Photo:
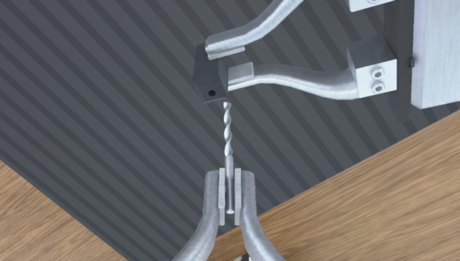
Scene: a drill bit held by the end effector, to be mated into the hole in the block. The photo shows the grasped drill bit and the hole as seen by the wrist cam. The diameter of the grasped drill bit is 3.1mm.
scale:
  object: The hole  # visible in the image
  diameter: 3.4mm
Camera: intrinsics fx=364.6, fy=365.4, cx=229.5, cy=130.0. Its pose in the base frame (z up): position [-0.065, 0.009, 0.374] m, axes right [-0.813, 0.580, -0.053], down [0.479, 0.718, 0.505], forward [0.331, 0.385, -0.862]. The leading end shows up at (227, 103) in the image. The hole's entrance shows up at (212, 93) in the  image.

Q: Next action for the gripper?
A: Tilt the drill bit's rear end 7 degrees towards the camera, pivoting on its leading end. Move the drill bit 6 mm left. Then slide it straight in.

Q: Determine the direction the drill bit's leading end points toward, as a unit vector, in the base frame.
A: [-0.15, -0.34, -0.93]

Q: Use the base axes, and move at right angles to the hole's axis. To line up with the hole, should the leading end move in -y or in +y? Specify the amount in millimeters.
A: -y, 4 mm

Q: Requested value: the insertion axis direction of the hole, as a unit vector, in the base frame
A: [-0.11, -0.23, -0.97]
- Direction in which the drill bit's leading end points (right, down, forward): [-0.03, -0.79, 0.62]

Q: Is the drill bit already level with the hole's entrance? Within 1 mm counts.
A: No
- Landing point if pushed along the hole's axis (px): (227, 93)
